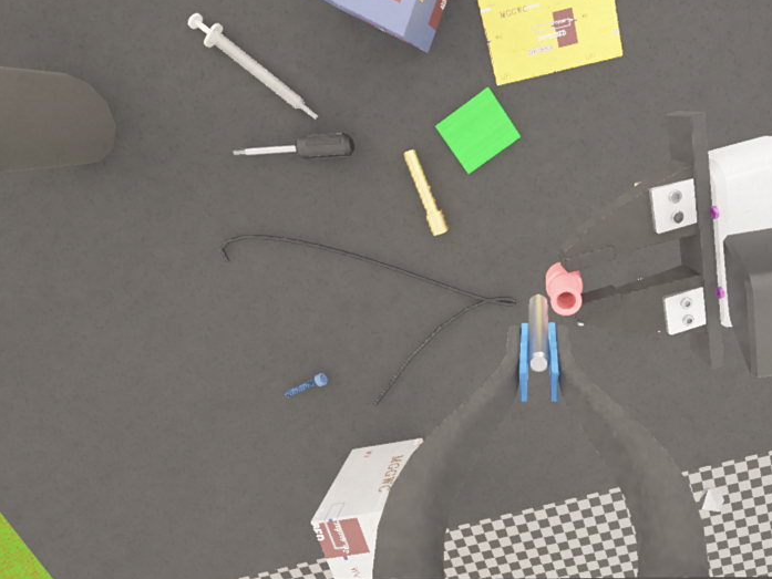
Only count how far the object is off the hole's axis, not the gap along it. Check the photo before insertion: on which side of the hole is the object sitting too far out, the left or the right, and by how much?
The left, 10.5 mm
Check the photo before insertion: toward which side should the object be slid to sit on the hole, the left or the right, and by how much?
The right, 10.5 mm
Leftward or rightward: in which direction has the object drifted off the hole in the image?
Leftward
